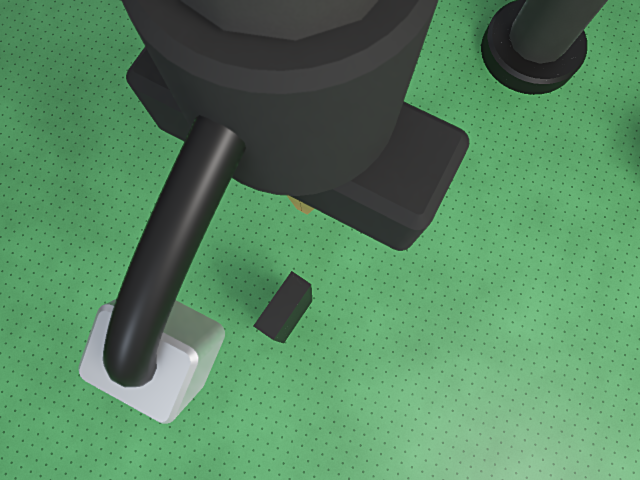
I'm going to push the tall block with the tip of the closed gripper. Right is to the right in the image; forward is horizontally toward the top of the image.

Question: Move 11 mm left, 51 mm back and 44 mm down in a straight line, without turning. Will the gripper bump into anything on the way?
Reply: Yes.
